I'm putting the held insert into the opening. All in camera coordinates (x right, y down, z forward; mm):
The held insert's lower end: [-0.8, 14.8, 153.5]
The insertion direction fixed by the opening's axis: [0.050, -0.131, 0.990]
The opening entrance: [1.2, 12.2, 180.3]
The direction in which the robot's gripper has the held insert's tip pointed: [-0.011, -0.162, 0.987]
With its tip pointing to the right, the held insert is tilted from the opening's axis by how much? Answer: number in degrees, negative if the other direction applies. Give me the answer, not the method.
-4

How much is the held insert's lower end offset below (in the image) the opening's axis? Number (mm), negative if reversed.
-0.9

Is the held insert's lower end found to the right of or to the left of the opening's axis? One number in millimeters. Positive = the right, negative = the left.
-0.7

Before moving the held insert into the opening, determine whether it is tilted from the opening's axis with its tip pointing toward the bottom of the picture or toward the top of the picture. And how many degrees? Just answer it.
up, 2 degrees
